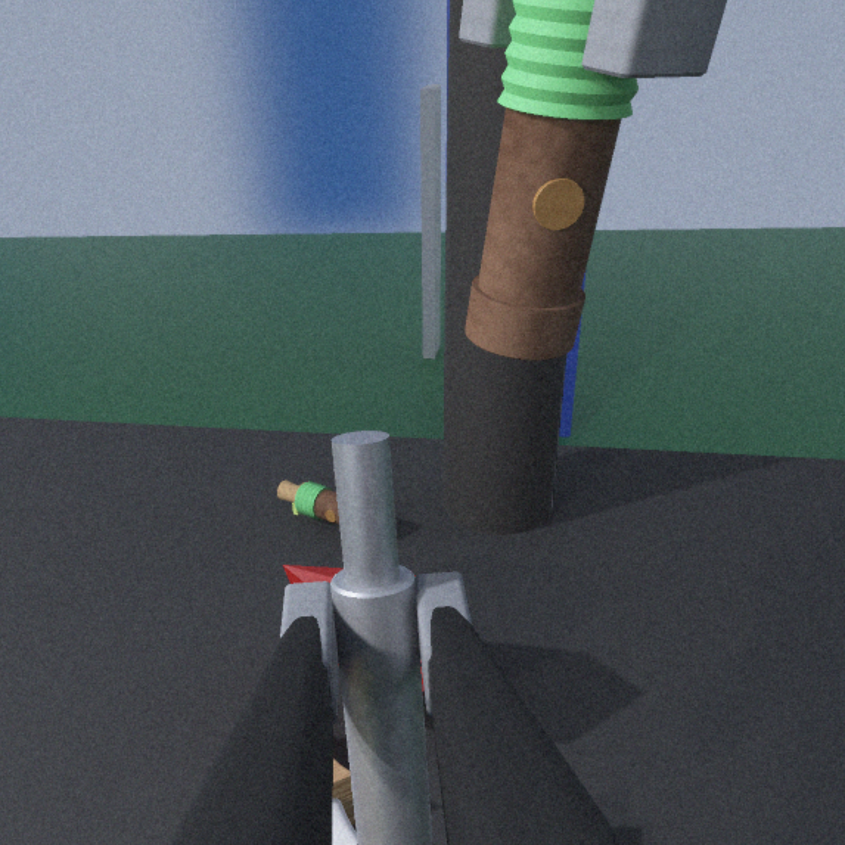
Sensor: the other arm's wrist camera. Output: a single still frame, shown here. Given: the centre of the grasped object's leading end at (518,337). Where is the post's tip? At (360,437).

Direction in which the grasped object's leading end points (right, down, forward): [-0.05, 0.81, 0.59]
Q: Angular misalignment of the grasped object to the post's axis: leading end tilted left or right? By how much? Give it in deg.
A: 10° left
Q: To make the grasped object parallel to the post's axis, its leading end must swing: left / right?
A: Right
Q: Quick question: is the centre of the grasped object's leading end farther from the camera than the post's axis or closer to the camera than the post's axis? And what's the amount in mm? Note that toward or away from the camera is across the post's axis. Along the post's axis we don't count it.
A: 11.6 mm farther
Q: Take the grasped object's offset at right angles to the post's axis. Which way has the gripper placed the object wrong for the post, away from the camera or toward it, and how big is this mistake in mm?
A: Away from the camera, 11.6 mm.
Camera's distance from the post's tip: 13.8 cm
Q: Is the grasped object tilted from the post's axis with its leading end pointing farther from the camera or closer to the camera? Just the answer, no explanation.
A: Farther
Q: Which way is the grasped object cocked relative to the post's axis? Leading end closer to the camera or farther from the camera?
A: Farther
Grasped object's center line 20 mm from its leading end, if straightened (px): (516,217)
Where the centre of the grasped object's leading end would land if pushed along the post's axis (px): (520,412)
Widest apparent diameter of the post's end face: 58 px
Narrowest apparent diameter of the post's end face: 13 px
